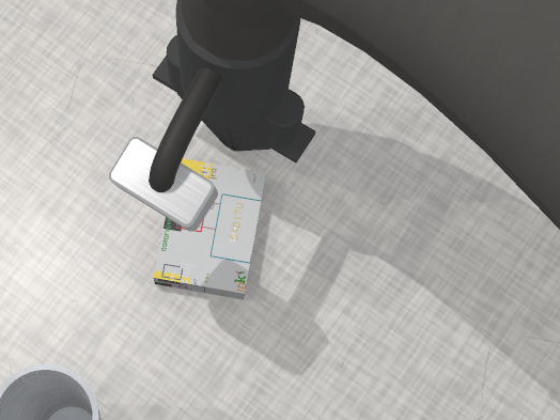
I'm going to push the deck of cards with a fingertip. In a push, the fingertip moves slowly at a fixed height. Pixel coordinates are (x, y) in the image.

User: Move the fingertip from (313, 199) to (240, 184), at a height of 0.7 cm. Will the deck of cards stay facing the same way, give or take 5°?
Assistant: No

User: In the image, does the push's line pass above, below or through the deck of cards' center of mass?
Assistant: Above it

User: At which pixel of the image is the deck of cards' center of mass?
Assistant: (210, 228)

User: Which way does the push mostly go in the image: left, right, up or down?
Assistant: left
